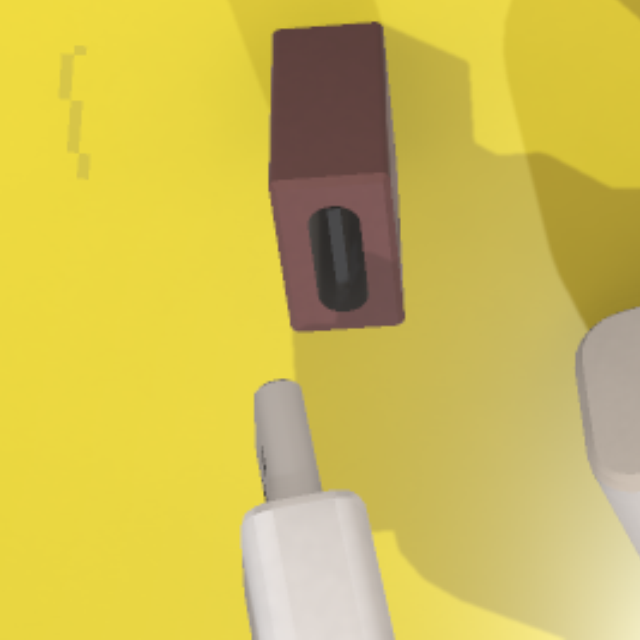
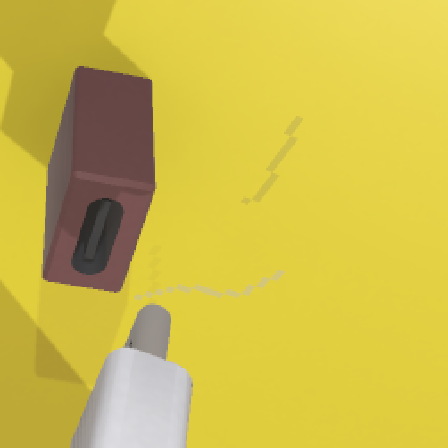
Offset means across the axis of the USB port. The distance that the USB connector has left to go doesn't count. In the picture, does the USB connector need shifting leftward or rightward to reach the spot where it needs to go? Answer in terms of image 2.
It needs shifting leftward.

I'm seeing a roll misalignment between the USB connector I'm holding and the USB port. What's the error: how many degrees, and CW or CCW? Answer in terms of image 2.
5° CW

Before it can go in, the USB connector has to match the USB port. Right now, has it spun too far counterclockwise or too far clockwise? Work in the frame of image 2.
clockwise

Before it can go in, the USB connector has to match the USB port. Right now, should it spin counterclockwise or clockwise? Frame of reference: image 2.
counterclockwise

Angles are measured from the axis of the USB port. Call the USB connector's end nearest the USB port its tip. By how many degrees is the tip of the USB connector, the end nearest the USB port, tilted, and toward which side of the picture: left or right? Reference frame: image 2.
7° to the right

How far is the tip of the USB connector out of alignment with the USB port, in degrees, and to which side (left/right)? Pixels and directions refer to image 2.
7 degrees, right

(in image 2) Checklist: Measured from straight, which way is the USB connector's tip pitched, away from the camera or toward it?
The tip is pitched 13° away from the camera.
